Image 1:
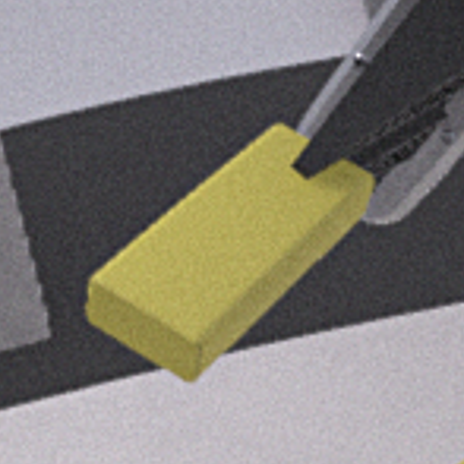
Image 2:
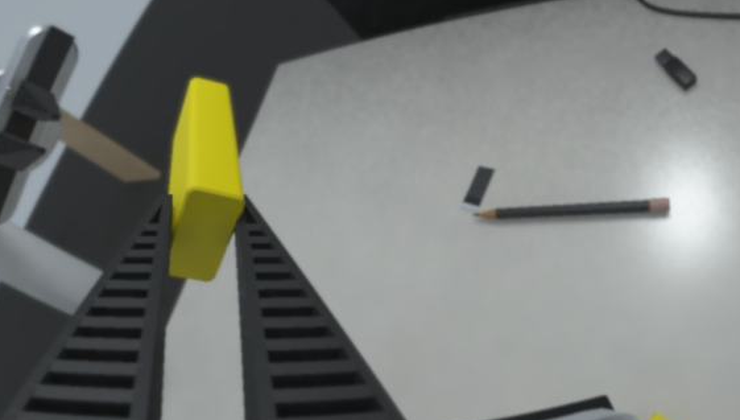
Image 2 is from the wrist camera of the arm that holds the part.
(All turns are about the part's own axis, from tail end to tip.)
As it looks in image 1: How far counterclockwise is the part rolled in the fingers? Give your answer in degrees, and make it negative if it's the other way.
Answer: +15.5
